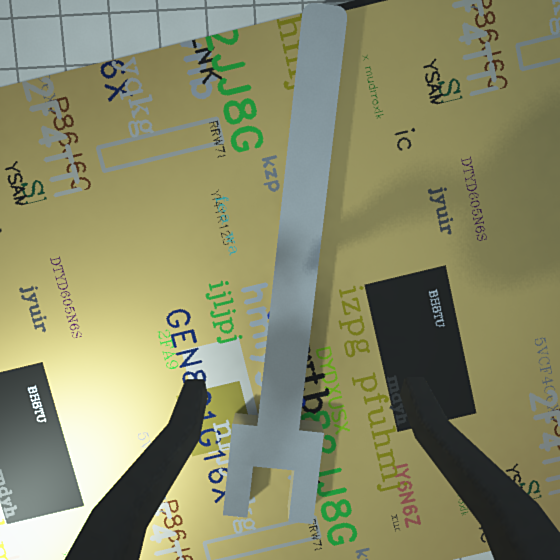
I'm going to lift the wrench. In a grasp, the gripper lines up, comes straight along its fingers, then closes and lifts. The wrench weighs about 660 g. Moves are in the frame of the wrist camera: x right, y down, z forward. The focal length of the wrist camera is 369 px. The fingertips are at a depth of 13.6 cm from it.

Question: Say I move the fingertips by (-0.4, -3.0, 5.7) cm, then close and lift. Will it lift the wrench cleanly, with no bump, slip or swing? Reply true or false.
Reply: true

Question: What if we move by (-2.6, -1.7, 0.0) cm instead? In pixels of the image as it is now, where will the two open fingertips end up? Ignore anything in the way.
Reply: (136, 343) and (331, 342)

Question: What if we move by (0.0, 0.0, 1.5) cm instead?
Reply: (214, 378) and (389, 376)

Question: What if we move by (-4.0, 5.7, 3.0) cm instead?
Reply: (130, 496) and (290, 494)

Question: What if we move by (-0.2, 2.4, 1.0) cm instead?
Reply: (207, 442) and (389, 440)

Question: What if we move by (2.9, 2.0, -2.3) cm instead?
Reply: (287, 475) and (520, 472)

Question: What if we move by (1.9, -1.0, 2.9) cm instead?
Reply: (262, 347) and (423, 346)
